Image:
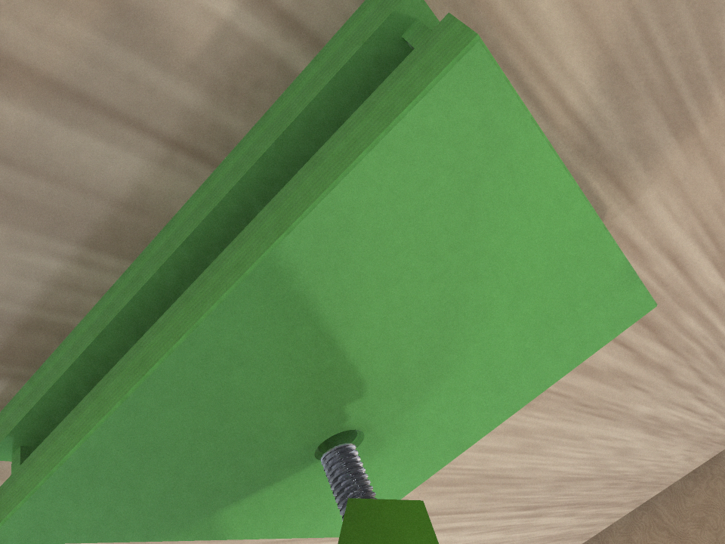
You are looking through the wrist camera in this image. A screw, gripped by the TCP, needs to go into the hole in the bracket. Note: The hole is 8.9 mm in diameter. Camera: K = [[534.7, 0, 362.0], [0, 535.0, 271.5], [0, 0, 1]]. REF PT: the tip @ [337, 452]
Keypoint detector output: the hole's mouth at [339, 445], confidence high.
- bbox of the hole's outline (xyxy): [319, 433, 359, 457]
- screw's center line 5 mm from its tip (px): [346, 474]
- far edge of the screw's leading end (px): [340, 458]
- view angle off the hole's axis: 66 degrees
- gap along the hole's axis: 0.12 cm
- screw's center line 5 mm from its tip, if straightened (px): [346, 474]
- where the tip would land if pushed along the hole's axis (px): [335, 447]

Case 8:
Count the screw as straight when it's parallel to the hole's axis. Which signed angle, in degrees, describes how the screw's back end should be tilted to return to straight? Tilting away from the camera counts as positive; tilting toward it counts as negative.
-2°

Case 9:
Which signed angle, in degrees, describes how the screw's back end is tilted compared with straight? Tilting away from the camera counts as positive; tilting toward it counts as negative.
+2°

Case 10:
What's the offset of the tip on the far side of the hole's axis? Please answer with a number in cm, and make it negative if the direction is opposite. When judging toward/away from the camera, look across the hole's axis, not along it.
-0.02
